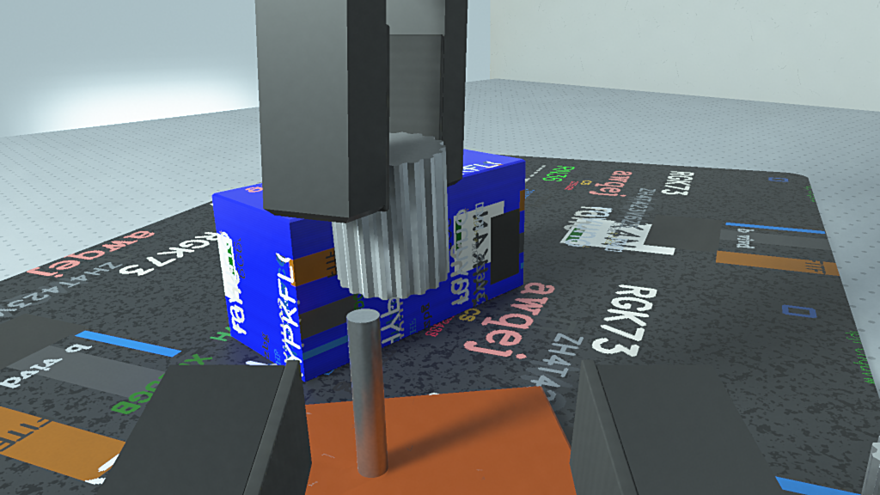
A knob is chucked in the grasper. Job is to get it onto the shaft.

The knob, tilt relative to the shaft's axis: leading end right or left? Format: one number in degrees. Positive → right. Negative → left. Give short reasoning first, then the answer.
Leading end at (393, 272)
10 mm back along its center line: (390, 222)
If it were straight, that would be at (391, 221)
The difference has a component of 1.2 px left
At about 5.59 px/mm, that's 1.2 / 5.59 = 0.2 mm
Its top leans asin(0.2 / 10) = 1° that way, so its leading end points right
=> 1

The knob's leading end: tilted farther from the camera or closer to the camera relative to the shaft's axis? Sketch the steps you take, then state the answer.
Leading end at (393, 272)
10 mm back along its center line: (390, 222)
If it were straight, that would be at (391, 221)
The difference has a component of 1.5 px closer to the camera
At about 1.65 px/mm, that's 1.5 / 1.65 = 0.9 mm
Its top leans asin(0.9 / 10) = 5° that way, so its leading end points farther from the camera
=> Farther
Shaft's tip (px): (363, 315)
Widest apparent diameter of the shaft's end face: 33 px
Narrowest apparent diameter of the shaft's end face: 14 px
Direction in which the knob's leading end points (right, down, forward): [0.03, 0.91, 0.42]
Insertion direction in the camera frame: [0.02, 0.94, 0.33]
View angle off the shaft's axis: 65°
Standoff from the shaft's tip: 8.6 mm
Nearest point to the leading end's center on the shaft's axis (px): (360, 273)
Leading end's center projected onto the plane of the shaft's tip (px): (395, 314)
